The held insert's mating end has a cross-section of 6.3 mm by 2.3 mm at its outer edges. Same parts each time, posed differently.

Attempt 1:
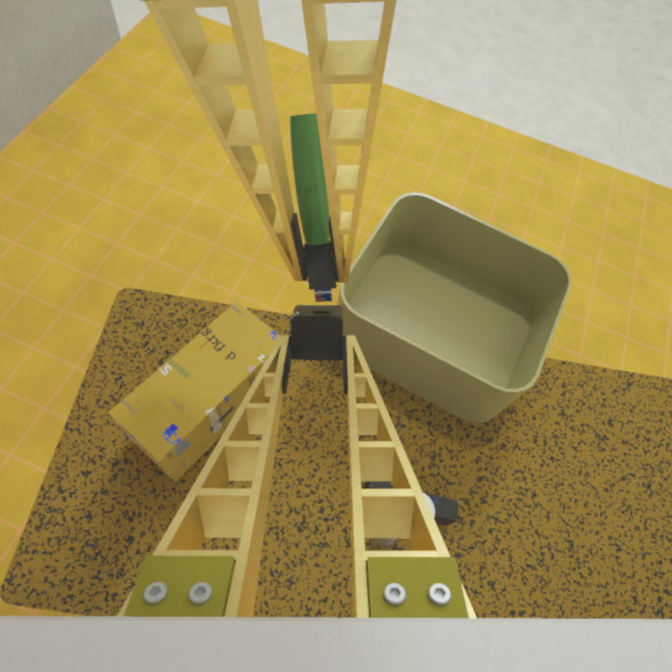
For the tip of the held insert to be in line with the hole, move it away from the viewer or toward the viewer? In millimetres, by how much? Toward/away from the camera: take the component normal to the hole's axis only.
Toward, 5 mm
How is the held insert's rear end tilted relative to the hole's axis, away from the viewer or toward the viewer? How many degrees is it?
Toward, 3.3 deg
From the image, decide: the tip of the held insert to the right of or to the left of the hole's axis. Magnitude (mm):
Right, 1 mm
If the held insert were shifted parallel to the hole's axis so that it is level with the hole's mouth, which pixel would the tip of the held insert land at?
[324, 308]
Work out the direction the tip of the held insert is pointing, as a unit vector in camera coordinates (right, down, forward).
[0.10, 0.92, 0.38]
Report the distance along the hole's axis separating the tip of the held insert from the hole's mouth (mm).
3 mm

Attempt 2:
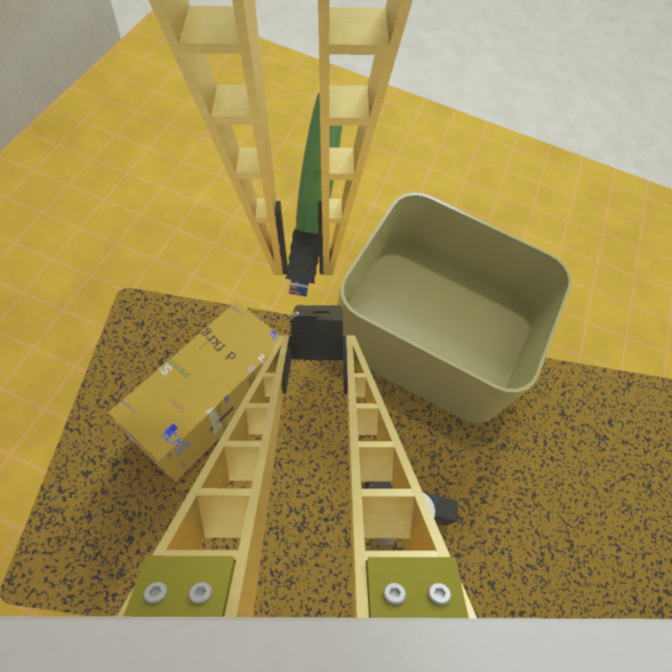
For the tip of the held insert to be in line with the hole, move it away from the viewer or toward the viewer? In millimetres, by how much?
Away, 7 mm
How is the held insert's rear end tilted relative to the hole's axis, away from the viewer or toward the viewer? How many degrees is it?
Away, 1.9 deg
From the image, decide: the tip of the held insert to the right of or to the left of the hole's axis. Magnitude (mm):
Left, 8 mm
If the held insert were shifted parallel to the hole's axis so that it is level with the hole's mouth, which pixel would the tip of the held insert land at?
[298, 317]
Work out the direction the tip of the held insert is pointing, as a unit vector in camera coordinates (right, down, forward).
[-0.18, 0.94, 0.28]
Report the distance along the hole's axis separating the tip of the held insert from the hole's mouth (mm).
8 mm

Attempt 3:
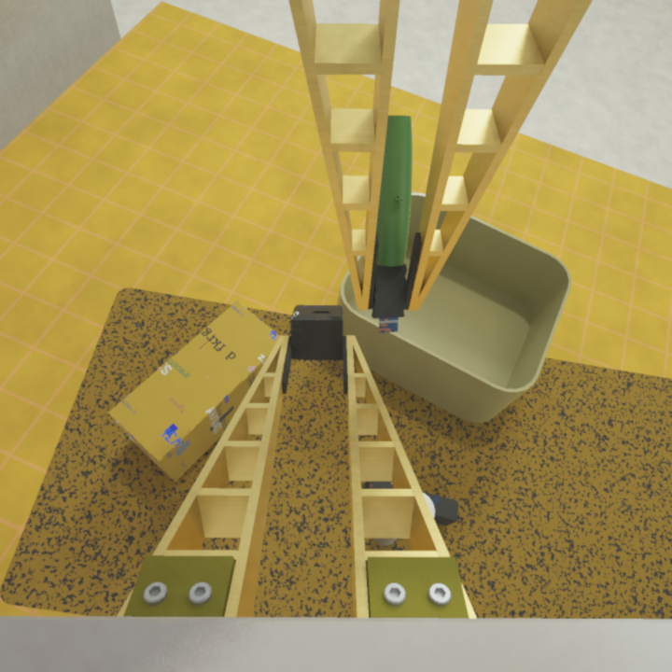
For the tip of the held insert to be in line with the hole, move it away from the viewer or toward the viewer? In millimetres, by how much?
Away, 21 mm
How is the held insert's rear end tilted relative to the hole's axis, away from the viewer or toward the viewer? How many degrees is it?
0.0 deg
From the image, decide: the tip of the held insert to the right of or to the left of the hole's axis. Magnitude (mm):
Right, 22 mm
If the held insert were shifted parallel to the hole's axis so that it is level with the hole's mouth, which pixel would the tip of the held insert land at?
[387, 331]
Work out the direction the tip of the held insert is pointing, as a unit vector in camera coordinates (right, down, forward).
[0.00, 0.95, 0.32]
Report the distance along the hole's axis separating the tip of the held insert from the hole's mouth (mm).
0 mm

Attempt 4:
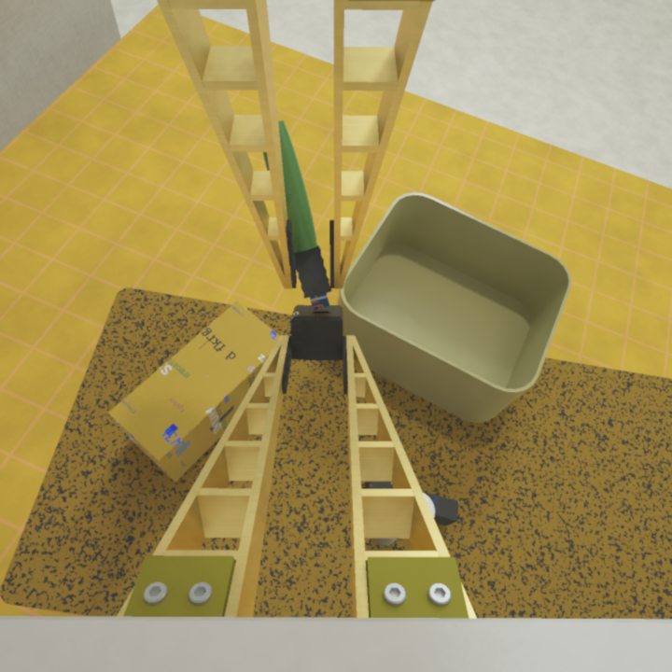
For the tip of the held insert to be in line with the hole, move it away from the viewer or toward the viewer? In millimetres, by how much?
Toward, 1 mm
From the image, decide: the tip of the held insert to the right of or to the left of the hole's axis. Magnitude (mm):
0 mm
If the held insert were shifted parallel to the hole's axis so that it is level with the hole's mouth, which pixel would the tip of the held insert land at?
[321, 311]
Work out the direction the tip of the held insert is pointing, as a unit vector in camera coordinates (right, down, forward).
[0.25, 0.92, 0.32]
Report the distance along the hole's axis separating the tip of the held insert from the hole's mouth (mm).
2 mm

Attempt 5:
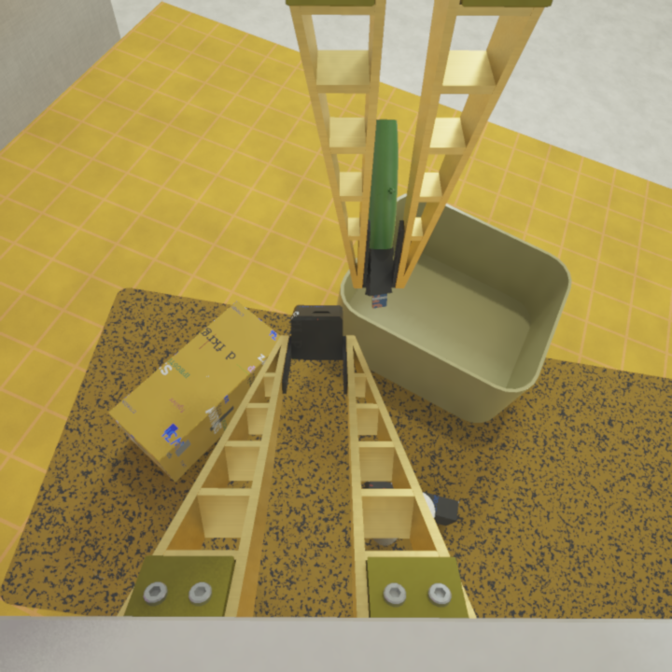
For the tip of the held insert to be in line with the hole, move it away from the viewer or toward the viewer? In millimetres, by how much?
Toward, 4 mm
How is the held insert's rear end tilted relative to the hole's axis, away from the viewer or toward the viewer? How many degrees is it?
0.0 deg
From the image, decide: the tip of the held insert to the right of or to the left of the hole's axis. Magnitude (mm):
Right, 20 mm
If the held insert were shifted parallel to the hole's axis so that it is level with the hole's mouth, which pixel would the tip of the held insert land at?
[378, 309]
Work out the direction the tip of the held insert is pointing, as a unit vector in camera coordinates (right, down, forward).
[0.00, 0.95, 0.32]
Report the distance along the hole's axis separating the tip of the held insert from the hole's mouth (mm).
1 mm

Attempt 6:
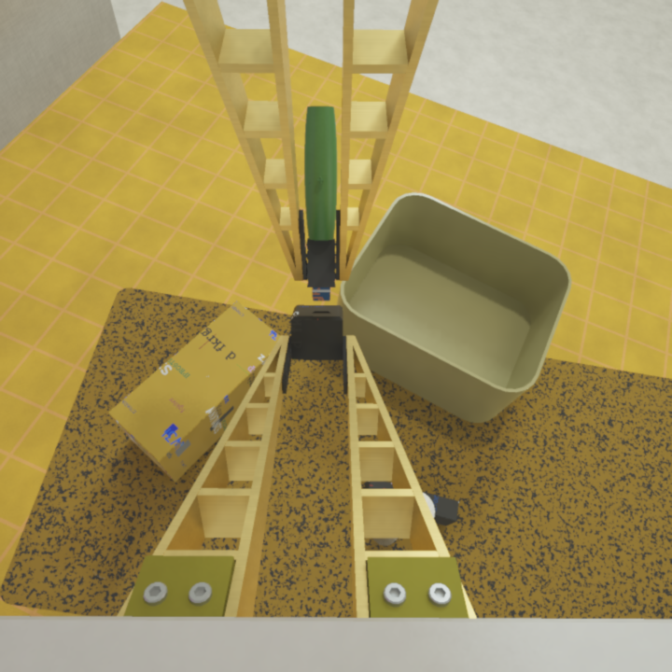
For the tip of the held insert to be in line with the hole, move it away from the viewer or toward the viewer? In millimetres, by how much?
0 mm
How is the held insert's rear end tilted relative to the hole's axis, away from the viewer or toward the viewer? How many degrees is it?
0.0 deg
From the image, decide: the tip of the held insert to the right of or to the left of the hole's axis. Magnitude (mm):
0 mm
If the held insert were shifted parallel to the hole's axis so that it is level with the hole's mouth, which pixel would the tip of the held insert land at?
[321, 312]
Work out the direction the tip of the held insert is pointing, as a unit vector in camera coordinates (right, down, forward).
[0.00, 0.95, 0.32]
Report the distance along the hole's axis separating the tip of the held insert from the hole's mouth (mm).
5 mm

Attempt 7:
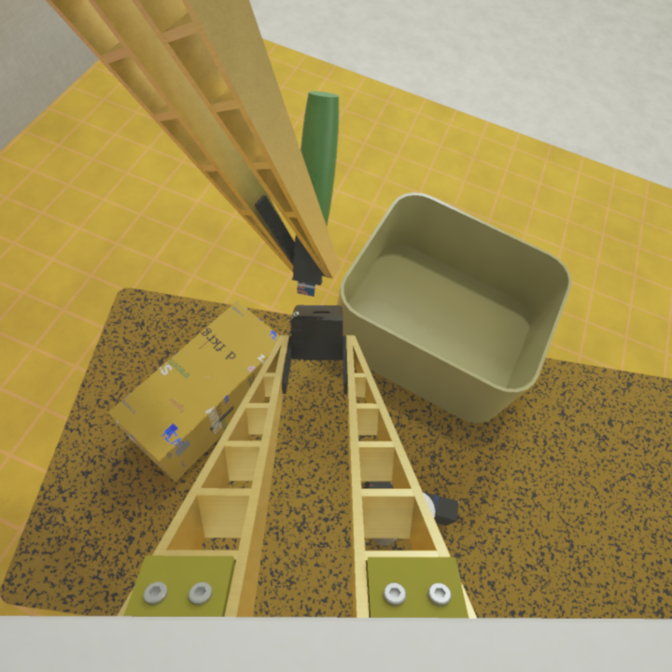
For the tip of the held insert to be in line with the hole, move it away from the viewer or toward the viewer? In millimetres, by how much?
Away, 5 mm
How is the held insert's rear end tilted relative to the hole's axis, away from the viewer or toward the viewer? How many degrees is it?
Toward, 15.5 deg
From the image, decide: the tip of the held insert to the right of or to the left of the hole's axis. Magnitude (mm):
Left, 5 mm
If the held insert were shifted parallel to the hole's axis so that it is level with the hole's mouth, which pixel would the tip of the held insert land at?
[306, 316]
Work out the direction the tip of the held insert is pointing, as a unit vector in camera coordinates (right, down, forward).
[-0.11, 0.82, 0.56]
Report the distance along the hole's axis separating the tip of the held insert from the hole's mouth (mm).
8 mm

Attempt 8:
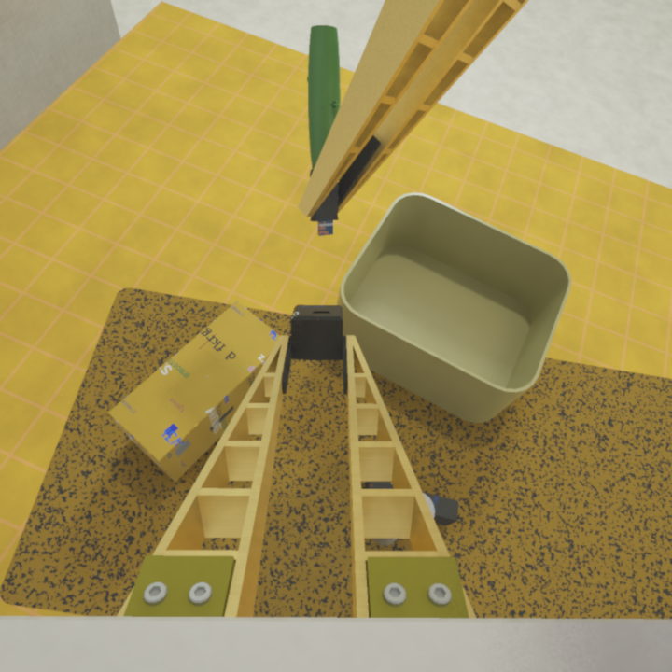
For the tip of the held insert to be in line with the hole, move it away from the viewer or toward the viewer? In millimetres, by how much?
Toward, 3 mm
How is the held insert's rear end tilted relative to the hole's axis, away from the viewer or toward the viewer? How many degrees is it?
0.0 deg
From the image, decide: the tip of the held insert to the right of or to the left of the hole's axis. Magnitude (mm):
Right, 1 mm
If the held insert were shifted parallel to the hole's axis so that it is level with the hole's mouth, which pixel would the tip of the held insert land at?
[324, 309]
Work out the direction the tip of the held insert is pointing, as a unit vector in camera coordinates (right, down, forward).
[0.00, 0.95, 0.32]
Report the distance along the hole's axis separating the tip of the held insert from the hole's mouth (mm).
27 mm
